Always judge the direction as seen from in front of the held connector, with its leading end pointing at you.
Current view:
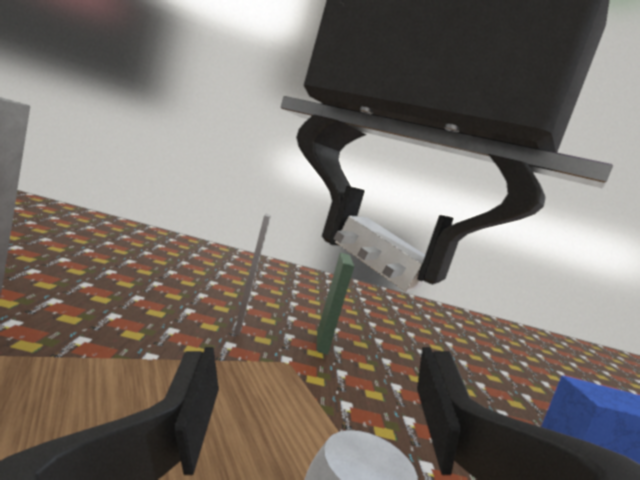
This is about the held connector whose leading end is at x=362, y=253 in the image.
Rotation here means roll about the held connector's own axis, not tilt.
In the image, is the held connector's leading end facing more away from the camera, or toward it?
Toward

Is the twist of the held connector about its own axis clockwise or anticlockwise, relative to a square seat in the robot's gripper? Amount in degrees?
13° clockwise

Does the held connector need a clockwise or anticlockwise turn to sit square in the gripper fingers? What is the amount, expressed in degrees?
13° anticlockwise
